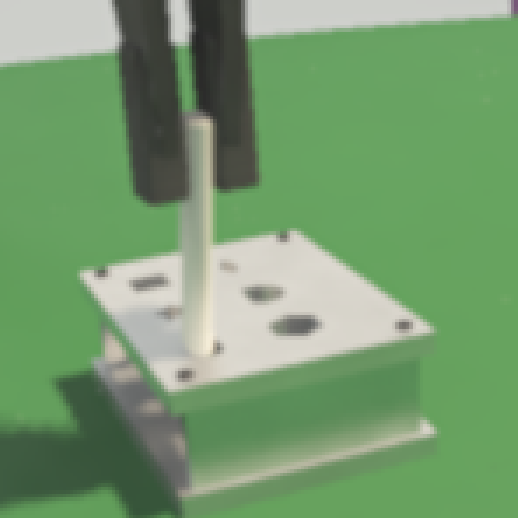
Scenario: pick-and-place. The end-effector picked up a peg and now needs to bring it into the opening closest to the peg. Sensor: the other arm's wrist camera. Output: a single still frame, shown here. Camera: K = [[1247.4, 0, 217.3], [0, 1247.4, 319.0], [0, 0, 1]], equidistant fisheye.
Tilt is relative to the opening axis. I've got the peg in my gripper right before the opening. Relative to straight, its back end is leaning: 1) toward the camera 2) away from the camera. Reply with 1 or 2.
1
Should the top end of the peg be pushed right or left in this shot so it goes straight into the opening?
Left.
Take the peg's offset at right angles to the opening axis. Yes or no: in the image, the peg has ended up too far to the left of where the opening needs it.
Yes
